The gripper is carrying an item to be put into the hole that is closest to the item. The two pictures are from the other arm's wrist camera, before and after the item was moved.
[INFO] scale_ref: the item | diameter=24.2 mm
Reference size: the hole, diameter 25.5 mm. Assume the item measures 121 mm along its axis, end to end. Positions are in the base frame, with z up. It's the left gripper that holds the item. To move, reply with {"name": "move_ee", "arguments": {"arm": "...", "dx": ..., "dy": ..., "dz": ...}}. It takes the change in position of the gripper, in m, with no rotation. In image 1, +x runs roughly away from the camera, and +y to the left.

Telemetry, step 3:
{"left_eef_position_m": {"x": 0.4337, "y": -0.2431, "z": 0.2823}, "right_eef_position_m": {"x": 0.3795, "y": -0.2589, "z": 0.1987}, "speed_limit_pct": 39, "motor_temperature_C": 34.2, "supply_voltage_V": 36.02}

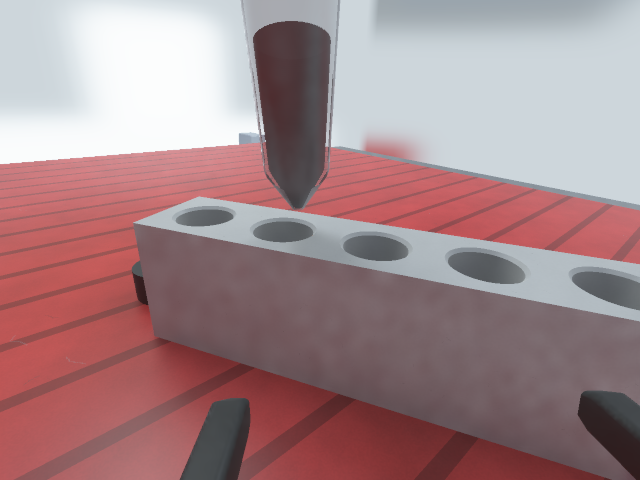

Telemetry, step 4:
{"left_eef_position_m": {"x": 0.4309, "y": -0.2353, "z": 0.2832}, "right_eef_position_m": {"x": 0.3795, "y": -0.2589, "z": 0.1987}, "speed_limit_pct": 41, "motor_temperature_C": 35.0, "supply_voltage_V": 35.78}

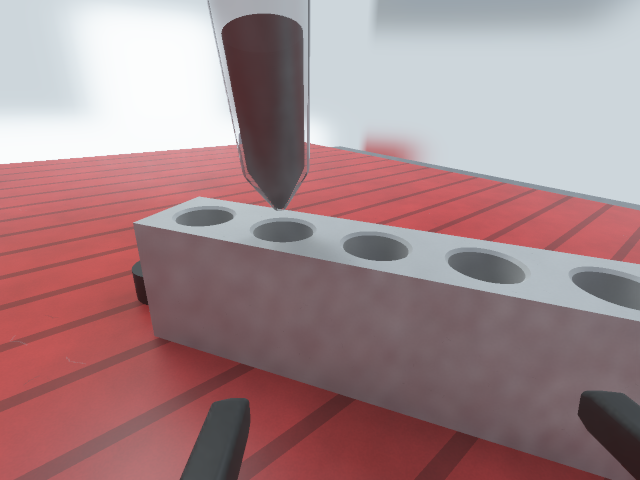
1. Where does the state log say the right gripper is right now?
{"x": 0.3795, "y": -0.2589, "z": 0.1987}
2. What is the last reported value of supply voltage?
35.78 V
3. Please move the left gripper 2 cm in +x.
{"name": "move_ee", "arguments": {"arm": "left", "dx": 0.0200, "dy": 0.0000, "dz": 0.0000}}
